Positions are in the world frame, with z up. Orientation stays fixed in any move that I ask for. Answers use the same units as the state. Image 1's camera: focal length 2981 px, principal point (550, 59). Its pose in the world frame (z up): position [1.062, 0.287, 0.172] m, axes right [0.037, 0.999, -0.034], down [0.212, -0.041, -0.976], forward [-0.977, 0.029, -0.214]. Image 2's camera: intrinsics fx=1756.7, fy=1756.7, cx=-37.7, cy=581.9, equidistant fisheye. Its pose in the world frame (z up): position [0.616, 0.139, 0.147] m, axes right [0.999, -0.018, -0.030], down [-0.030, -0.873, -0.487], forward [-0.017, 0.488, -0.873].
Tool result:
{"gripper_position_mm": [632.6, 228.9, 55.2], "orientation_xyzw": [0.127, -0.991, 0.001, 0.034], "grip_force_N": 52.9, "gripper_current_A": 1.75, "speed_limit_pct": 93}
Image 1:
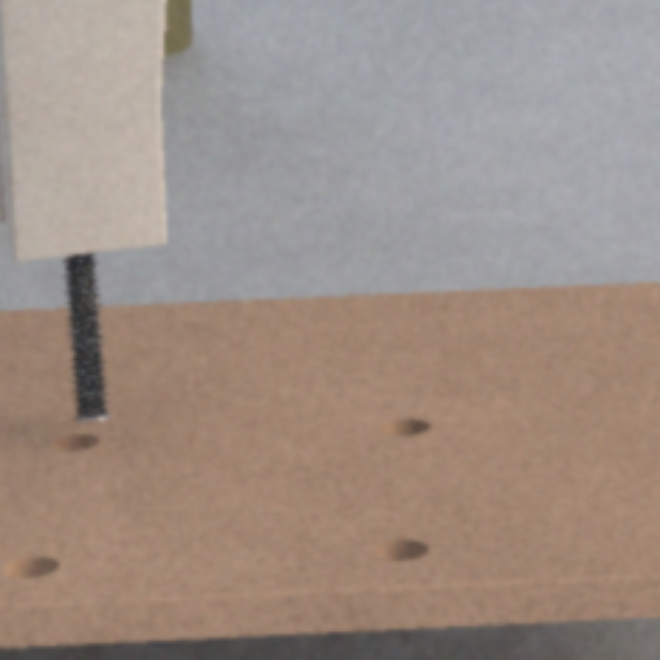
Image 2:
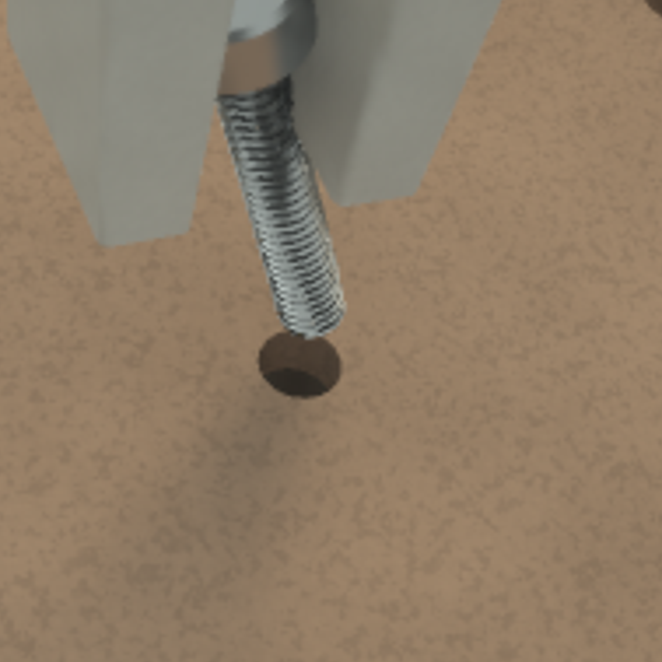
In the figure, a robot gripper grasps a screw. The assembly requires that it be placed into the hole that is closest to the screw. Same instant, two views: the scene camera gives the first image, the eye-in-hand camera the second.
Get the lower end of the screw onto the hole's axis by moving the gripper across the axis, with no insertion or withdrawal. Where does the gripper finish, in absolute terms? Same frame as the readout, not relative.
[631.6, 226.0, 55.2]
